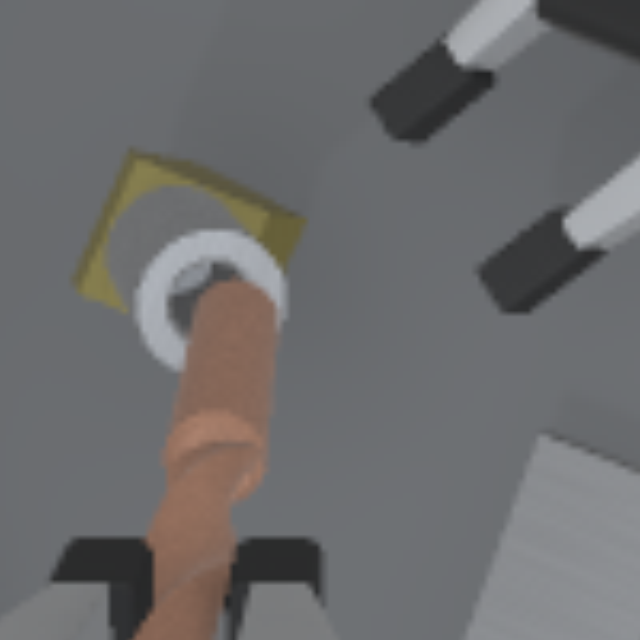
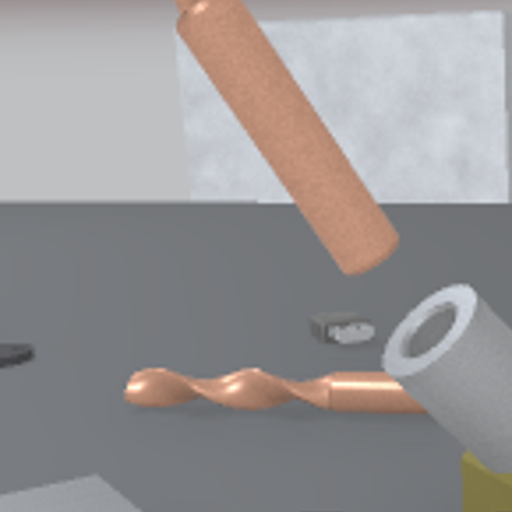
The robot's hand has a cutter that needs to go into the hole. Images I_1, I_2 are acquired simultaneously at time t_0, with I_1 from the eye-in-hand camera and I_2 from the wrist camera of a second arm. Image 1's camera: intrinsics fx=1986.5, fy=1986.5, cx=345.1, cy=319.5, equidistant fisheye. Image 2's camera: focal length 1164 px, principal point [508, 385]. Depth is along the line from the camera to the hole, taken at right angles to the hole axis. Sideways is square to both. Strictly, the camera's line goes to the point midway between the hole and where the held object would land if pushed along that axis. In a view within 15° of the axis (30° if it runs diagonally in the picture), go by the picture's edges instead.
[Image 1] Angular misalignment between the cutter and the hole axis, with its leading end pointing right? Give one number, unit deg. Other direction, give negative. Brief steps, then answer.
Leading end at [236, 317]
50 mm back along its center line: [214, 463]
If it were straight, that would be at [330, 439]
The difference has a component of 113.7 px left
At about 8.68 px/mm, that's 113.7 / 8.68 = 13.1 mm
Its back end leans asin(13.1 / 50) = 15° that way, so its leading end points right
=> 15
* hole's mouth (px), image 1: [212, 304]
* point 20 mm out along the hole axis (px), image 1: [241, 343]
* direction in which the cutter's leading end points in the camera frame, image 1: [0.00, -0.33, 0.94]
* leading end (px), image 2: [375, 260]
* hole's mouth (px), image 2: [428, 330]
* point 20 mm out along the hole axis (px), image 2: [355, 257]
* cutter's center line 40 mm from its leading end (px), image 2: [238, 58]
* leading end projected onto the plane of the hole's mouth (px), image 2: [440, 326]
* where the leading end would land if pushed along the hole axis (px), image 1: [210, 283]
